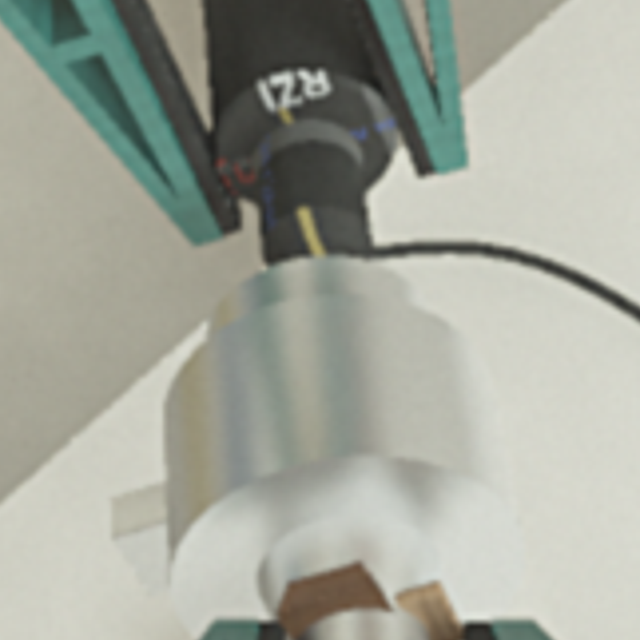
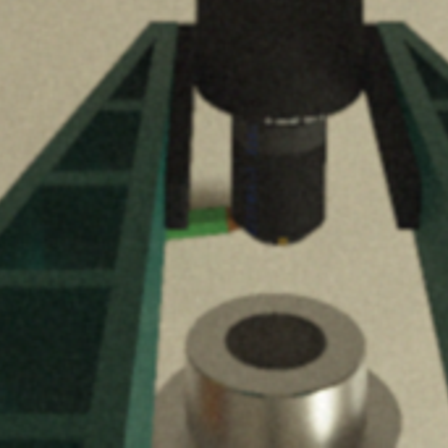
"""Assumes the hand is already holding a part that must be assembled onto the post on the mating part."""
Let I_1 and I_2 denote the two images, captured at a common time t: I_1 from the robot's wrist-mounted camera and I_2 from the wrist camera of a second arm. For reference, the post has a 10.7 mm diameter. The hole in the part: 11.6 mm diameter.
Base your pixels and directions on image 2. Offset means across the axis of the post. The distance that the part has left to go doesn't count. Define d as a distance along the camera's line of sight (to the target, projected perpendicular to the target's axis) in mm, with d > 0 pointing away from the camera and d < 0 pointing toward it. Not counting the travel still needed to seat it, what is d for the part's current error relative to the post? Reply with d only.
-2.3
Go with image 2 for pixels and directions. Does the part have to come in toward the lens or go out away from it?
out
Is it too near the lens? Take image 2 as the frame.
Yes
